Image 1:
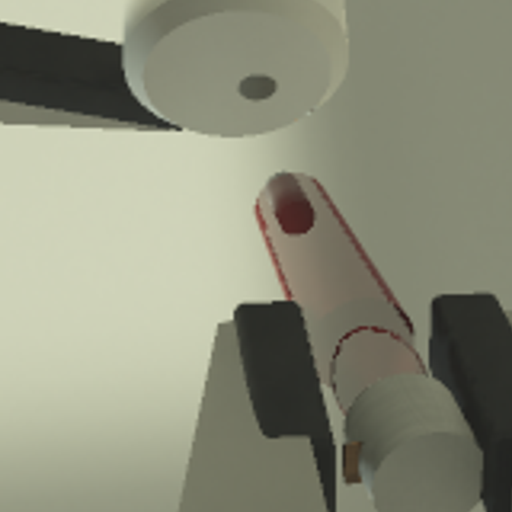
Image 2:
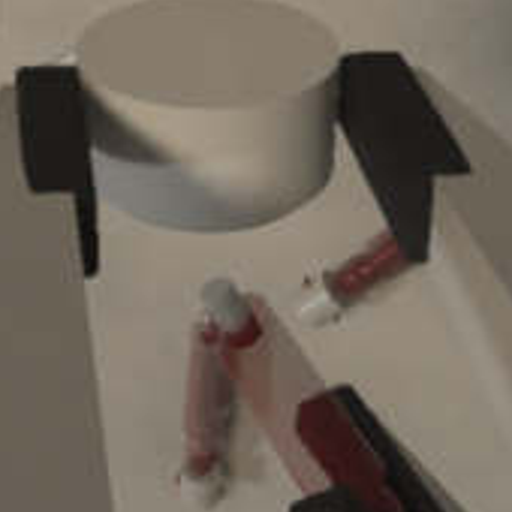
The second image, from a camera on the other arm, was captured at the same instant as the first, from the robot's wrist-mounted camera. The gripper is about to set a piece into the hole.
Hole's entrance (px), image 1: (257, 87)
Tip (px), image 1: (281, 187)
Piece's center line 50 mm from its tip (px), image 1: (397, 417)
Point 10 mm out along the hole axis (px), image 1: (262, 150)
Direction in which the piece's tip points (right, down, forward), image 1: [-0.17, -0.48, 0.86]
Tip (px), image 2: (215, 288)
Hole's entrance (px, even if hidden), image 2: (189, 163)
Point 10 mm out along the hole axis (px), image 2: (189, 238)
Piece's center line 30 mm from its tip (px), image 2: (323, 450)
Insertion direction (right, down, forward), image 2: [-0.04, -0.88, -0.48]
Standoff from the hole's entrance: 17.9 mm
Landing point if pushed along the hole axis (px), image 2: (216, 157)
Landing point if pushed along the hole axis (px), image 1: (272, 71)

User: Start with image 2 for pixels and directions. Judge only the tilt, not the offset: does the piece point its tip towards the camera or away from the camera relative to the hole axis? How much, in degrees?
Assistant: Towards, 6°

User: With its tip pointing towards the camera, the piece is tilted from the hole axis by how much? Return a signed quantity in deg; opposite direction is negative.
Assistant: +6

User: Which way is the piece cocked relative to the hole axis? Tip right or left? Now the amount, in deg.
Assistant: Left, 28°

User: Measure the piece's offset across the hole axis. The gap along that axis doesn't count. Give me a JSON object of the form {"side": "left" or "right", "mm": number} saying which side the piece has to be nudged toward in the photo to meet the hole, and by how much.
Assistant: {"side": "left", "mm": 3.1}

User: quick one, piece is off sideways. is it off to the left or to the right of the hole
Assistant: to the right

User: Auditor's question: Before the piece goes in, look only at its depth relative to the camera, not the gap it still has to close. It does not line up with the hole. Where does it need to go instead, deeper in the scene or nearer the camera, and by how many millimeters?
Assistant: Nearer the camera, 1.4 mm

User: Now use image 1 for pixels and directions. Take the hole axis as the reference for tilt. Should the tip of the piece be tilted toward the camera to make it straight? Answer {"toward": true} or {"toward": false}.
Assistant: {"toward": true}

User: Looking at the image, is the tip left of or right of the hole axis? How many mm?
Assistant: Right, 2.0 mm

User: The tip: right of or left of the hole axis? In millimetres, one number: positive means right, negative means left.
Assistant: +2.0
